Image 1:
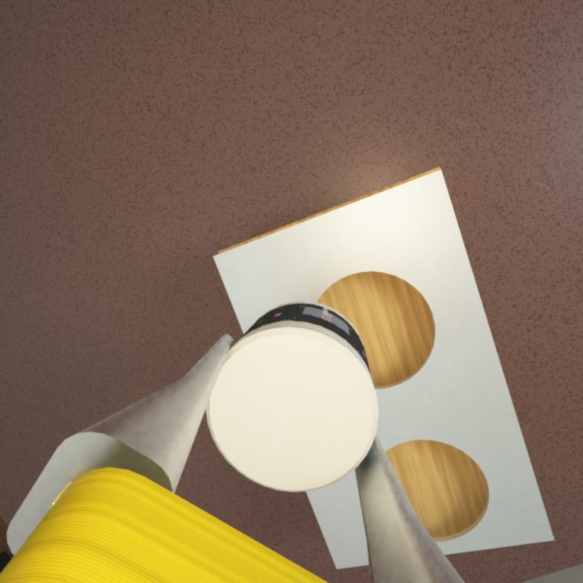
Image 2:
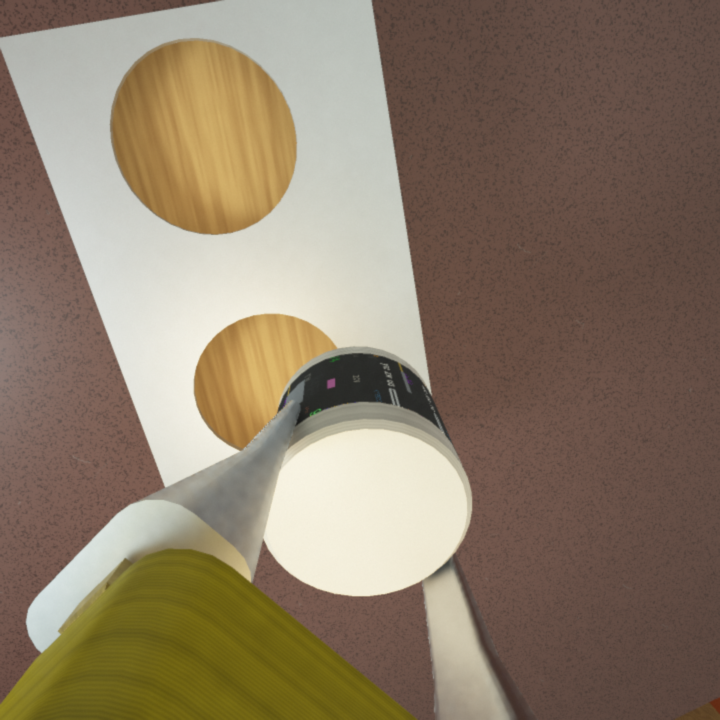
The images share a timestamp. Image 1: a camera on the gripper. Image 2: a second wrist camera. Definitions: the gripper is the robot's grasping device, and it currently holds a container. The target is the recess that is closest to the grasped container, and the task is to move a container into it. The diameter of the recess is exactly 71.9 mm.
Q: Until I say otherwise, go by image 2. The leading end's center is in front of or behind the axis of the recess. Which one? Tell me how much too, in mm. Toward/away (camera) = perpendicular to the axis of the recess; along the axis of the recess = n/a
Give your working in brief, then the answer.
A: Image 2: leading end at (355,417), recess at (272,388)
Image 1: leading end at (303,361), recess at (370,332)
Let g be the gap along the axis, d the offset away from image 2's camera, and s the offset to the right in image 2
s ≈ 32.9 mm
In image 2 it looks 12.9 mm out along the axis: 0.35 g + 0.92 d - 0.18 s = 12.9
In image 1 it looks 17.7 mm out along the axis: 0.3 g - 0.9 d + 0.33 s = 17.7
Solving: g = 39.3 mm, d = 5.5 mm
Final answer: Behind, 5.5 mm
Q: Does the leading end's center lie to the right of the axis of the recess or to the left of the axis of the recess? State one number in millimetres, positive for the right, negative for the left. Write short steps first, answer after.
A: Leading end at (355,417), recess at (272,388)
Gap along the axis ≈ 39.1 mm
Pushed straight in, it lands at (342,384)
Its miss has a component of 69.5 px to the right
Scale that way ≈ 2.11 px/mm
Offset = 69.5 / 2.11 = 32.9 mm
Final answer: 32.9
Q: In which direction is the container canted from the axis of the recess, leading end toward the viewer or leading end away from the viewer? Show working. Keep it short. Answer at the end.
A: If it were straight, the container would be seen about 26° from end-on
It's seen about 28° from end-on
Its rear end leans 28 - 26 = 2° away from the viewer, so its leading end points toward the viewer
Final answer: Toward
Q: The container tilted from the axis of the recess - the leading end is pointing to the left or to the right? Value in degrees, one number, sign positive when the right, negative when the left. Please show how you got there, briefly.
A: Leading end at (355,417)
50 mm back along its center line: (363,490)
If it were straight, that would be at (380,481)
The difference has a component of 18.3 px to the left
At about 3.14 px/mm, that's 18.3 / 3.14 = 5.8 mm
Its rear end leans asin(5.8 / 50) = 7° that way, so its leading end points to the right
Final answer: 7
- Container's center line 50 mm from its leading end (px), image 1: (293,399)
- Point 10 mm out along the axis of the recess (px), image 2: (272,396)
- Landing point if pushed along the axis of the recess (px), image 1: (314,337)
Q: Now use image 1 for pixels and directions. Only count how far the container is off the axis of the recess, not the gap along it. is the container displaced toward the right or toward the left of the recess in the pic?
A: toward the left
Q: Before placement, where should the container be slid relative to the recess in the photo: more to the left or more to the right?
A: It should be slid more to the right.
